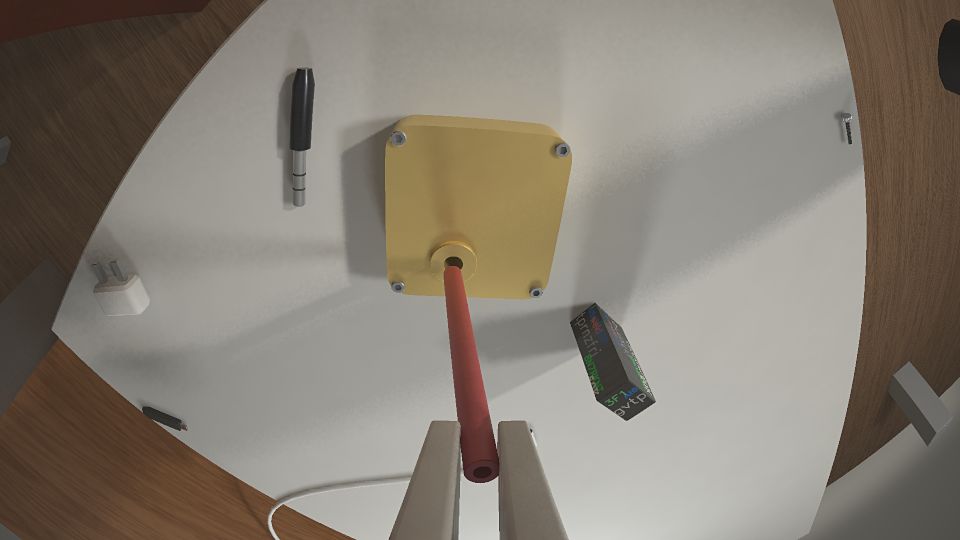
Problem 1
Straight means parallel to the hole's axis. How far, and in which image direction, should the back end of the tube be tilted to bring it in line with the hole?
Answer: 3° to the left
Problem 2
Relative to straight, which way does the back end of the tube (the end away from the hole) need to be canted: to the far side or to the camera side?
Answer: Far side
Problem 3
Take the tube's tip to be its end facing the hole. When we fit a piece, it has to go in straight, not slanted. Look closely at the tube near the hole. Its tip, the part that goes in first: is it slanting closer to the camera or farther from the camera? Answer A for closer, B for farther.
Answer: B
